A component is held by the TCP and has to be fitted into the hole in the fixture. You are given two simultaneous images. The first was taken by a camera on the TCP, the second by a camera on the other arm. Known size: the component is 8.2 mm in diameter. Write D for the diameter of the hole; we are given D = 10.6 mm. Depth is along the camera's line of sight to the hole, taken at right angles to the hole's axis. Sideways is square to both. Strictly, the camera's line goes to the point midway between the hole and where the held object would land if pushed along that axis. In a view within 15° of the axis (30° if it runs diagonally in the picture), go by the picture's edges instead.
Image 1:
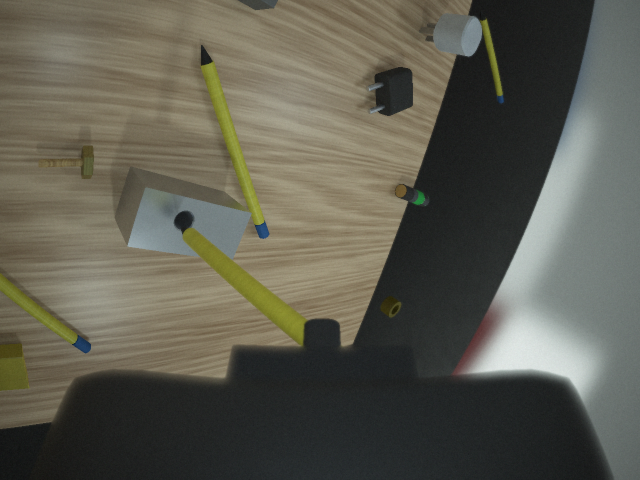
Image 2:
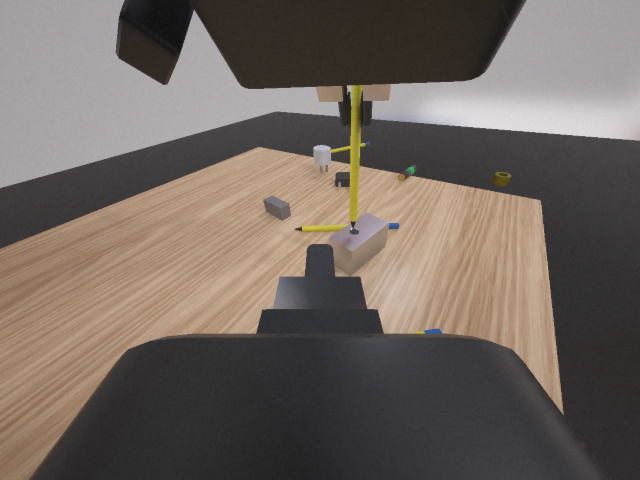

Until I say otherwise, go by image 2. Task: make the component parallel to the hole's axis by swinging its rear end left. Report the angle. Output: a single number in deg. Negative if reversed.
-1
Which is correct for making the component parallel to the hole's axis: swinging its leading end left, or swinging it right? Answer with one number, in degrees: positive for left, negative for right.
1
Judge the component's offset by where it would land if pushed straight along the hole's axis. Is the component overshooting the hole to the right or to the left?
left
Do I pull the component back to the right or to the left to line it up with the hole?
right
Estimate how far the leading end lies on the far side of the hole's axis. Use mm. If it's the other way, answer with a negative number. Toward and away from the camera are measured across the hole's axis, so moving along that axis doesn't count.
-4
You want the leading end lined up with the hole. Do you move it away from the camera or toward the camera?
Away
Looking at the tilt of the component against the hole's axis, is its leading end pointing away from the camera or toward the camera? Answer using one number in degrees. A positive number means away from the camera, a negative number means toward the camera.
-5
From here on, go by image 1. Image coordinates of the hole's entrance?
(184, 221)
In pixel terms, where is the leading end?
(180, 227)
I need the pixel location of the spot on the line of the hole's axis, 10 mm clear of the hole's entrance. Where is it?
(191, 229)
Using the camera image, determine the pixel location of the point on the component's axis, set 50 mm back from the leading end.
(231, 272)
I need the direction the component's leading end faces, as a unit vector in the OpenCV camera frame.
[-0.69, -0.39, 0.61]
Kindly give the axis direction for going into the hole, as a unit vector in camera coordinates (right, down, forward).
[-0.63, -0.44, 0.64]
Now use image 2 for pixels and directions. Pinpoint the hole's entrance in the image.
(354, 231)
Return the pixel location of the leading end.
(352, 228)
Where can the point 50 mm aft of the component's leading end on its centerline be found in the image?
(354, 183)
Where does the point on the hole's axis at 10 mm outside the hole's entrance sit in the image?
(354, 223)
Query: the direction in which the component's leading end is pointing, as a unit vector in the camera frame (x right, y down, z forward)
[0.06, 0.82, 0.57]
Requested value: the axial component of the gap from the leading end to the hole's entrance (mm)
7 mm
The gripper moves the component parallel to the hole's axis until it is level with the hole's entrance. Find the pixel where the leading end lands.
(352, 233)
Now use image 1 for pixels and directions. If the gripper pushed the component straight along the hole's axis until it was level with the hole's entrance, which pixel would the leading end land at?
(176, 222)
